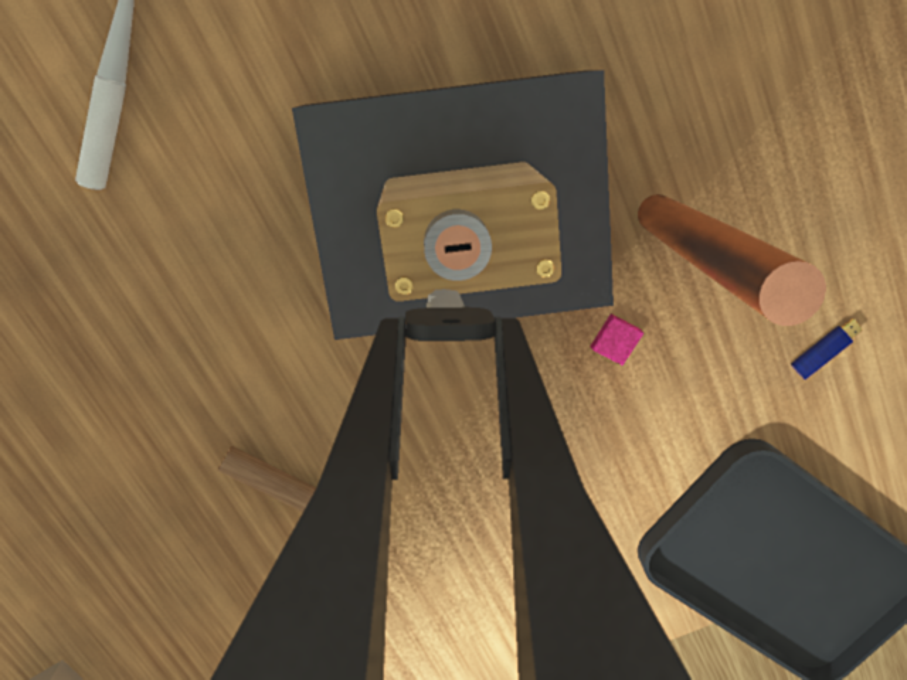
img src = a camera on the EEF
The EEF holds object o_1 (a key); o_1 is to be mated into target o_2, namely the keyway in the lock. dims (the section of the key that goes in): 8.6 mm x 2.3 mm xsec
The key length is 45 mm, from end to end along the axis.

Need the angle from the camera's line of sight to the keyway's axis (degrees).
13°
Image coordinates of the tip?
[440, 293]
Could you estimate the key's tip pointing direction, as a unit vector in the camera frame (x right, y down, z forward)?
[-0.07, -0.23, 0.97]
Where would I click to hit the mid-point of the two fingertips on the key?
[450, 326]
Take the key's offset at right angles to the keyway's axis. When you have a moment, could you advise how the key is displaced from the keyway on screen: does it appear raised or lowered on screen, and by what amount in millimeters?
Lowered, 1 mm
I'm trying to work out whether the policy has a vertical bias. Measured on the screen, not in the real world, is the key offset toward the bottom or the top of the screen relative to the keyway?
Bottom
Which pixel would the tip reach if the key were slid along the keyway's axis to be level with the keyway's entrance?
[436, 251]
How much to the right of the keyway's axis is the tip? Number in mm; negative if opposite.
-7
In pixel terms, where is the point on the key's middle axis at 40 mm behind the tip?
[450, 327]
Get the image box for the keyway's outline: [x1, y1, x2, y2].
[443, 242, 472, 253]
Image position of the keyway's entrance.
[458, 247]
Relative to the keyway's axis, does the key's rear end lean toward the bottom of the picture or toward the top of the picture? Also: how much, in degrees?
Up, 7°
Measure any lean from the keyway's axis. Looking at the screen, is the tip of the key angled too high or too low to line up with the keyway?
Too low
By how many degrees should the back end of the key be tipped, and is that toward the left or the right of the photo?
2°, toward the left.
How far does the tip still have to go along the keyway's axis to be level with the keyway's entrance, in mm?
Can't tell exactly from nearly end-on: probably 43 to 67 mm. A look from the side would help.
